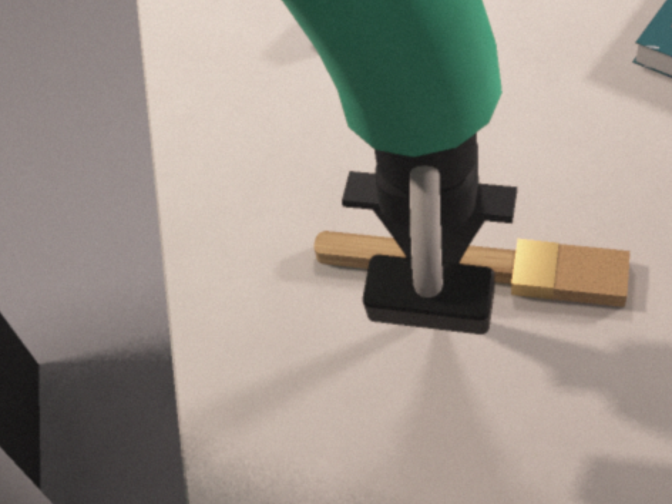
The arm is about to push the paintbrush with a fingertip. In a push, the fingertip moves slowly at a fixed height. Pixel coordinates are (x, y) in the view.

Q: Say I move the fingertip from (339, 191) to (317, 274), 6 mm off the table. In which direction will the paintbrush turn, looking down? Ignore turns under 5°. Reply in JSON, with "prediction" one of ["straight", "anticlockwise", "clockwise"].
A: {"prediction": "anticlockwise"}

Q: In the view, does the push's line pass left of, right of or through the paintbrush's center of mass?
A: Left of it

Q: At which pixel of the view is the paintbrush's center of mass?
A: (493, 264)

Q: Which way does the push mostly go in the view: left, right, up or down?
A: down
